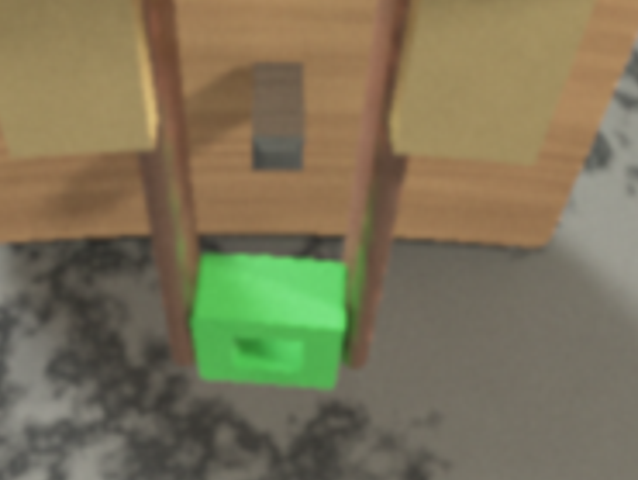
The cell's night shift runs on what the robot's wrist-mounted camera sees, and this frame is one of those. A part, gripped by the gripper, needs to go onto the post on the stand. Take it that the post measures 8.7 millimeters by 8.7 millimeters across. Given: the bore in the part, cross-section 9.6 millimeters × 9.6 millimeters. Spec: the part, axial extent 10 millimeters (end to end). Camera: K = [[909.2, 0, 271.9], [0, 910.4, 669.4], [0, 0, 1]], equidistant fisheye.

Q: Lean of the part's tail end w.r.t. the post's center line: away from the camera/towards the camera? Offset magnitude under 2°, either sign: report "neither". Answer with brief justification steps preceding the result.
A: If it were straight, the part would be seen about 55° from end-on
It's seen about 61° from end-on
Its tail end leans 61 - 55 = 6° away from the camera, so its leading end points towards the camera
=> Away

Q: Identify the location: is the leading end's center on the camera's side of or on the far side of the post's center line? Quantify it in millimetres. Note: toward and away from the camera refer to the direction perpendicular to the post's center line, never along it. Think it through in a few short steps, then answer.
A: Leading end at (273, 293), post at (277, 161)
Gap along the axis ≈ 31.8 mm
Pushed straight on, it lands at (275, 138)
Its miss has a component of 23.1 px towards the camera
Scale that way ≈ 4.01 px/mm
Offset = 23.1 / 4.01 = 5.8 mm
=> 5.8 mm to the camera's side

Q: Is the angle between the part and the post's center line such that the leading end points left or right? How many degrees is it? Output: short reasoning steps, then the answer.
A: Leading end at (273, 293)
10 mm back along its center line: (267, 353)
If it were straight, that would be at (272, 351)
The difference has a component of 5.4 px left
At about 7.17 px/mm, that's 5.4 / 7.17 = 0.8 mm
Its tail end leans asin(0.8 / 10) = 5° that way, so its leading end points right
=> 5° right

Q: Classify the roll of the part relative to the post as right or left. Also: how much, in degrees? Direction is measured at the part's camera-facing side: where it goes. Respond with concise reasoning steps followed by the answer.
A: Across its leading end, its midline runs from (204, 288) to (343, 299)
Matched to the post, that would run from (204, 288) to (343, 298)
So it's rolled about 1° right
=> 1° right
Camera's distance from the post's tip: 15.9 cm
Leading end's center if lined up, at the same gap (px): (275, 314)
